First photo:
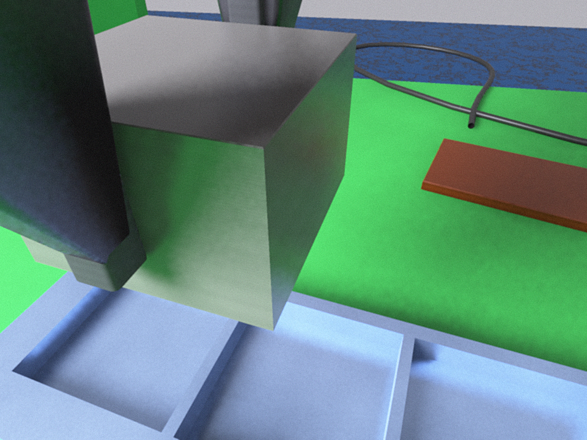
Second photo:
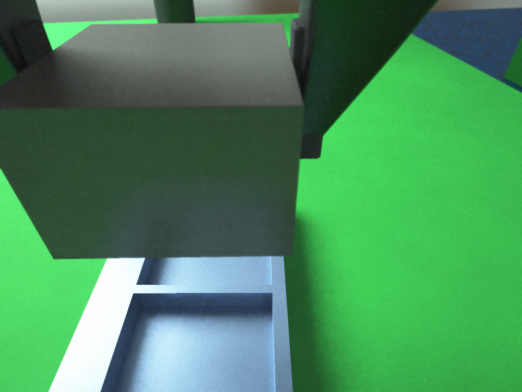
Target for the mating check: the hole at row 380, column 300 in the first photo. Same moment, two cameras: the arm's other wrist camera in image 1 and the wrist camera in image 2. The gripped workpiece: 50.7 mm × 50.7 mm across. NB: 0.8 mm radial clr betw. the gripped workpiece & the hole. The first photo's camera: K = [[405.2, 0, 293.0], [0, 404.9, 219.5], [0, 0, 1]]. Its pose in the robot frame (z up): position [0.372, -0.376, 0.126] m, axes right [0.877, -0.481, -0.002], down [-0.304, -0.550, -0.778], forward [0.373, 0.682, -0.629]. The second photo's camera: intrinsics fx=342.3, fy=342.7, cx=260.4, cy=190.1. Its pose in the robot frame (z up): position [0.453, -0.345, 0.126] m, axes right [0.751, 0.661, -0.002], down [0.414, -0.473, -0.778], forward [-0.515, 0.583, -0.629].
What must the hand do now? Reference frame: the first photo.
Shift the gripped workpiece 19.4 mm right and 13.2 mm closer to the camera. Then slide it straight in.
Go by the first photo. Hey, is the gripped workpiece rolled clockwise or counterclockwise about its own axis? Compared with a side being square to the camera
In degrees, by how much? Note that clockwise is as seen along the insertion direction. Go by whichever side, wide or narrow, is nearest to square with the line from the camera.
34° clockwise
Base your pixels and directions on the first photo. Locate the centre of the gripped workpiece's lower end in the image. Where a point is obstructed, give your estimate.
(210, 213)
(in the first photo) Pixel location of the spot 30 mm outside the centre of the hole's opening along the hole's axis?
(301, 316)
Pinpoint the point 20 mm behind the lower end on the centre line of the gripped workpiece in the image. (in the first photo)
(197, 133)
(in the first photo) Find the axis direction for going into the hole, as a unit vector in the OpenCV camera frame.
[0.00, 0.78, 0.63]
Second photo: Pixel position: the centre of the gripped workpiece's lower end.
(190, 185)
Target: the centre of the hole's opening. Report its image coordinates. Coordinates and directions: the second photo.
(192, 364)
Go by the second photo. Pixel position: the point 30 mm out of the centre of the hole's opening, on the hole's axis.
(177, 311)
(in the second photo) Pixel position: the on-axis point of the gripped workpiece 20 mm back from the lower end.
(179, 117)
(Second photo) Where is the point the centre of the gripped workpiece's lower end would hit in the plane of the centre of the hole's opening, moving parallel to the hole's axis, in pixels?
(209, 299)
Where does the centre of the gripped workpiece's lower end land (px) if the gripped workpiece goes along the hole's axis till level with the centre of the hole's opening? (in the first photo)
(232, 348)
